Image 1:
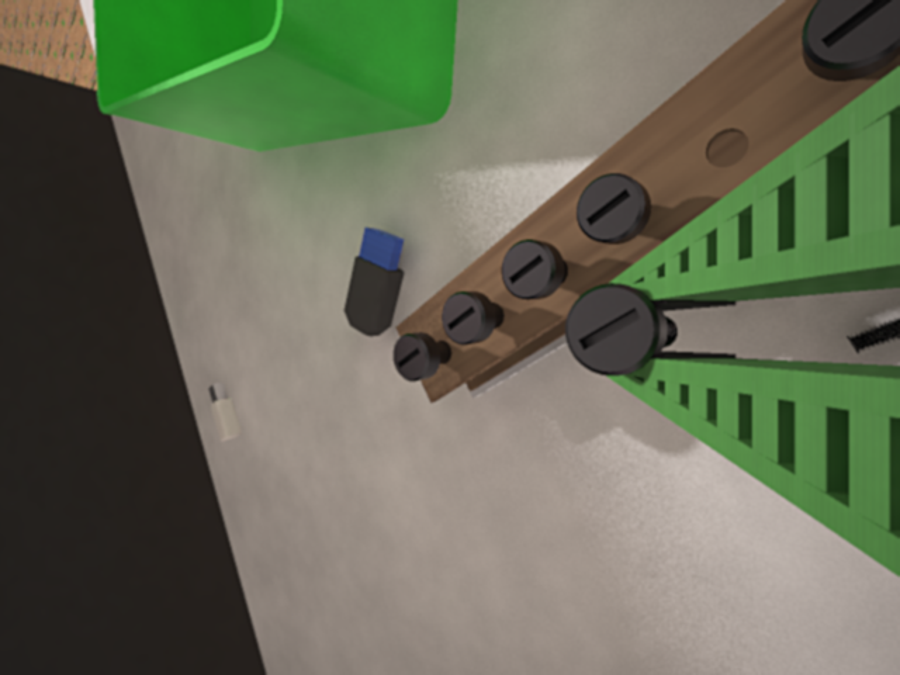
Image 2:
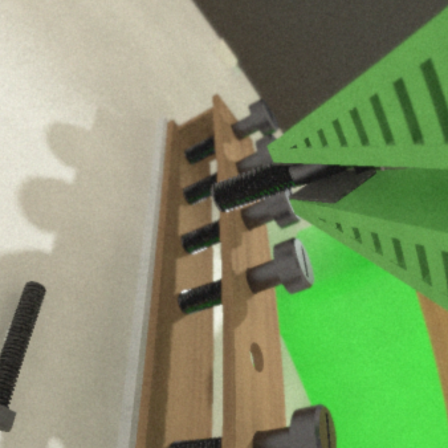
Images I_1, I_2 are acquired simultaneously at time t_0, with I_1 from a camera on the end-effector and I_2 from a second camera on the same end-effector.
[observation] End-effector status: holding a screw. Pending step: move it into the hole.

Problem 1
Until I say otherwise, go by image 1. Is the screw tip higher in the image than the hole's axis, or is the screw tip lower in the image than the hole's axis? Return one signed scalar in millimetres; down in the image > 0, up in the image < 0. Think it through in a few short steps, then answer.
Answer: Tip at (660, 332), hole at (726, 148)
Gap along the axis ≈ 6.0 mm
Pushed straight in, it lands at (666, 330)
Its miss has a component of 179.3 px down in the image
Scale that way ≈ 4.38 px/mm
Offset = 179.3 / 4.38 = 40.9 mm
So: 40.9
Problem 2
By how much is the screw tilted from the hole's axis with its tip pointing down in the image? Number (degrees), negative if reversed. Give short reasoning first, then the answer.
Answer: Tip at (660, 332)
30 mm back along its center line: (626, 330)
If it were straight, that would be at (618, 344)
The difference has a component of 14.1 px up in the image
At about 5.5 px/mm, that's 14.1 / 5.5 = 2.6 mm
Its rear end leans asin(2.6 / 30) = 5° that way, so its tip points down in the image
So: 5
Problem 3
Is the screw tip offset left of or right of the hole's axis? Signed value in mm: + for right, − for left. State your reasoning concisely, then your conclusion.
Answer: Tip at (660, 332), hole at (726, 148)
Gap along the axis ≈ 6.0 mm
Pushed straight in, it lands at (666, 330)
Its miss has a component of 50.4 px left
Scale that way ≈ 4.81 px/mm
Offset = 50.4 / 4.81 = 10.5 mm
So: -10.5
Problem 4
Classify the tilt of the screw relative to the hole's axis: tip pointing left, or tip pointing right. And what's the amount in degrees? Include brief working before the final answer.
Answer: Tip at (660, 332)
30 mm back along its center line: (626, 330)
If it were straight, that would be at (618, 344)
The difference has a component of 6.5 px right
At about 5.64 px/mm, that's 6.5 / 5.64 = 1.2 mm
Its rear end leans asin(1.2 / 30) = 2° that way, so its tip points left
So: 2° left
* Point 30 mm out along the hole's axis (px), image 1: (702, 105)
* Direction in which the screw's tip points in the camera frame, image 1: [0.58, 0.00, 0.82]
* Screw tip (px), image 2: (218, 198)
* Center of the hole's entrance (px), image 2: (257, 357)
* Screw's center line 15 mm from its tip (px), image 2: (273, 178)
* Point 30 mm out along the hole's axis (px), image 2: (369, 322)
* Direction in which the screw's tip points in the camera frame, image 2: [-0.80, 0.33, 0.50]
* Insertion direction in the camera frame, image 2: [-0.78, 0.42, 0.47]
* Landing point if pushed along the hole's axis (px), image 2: (198, 207)
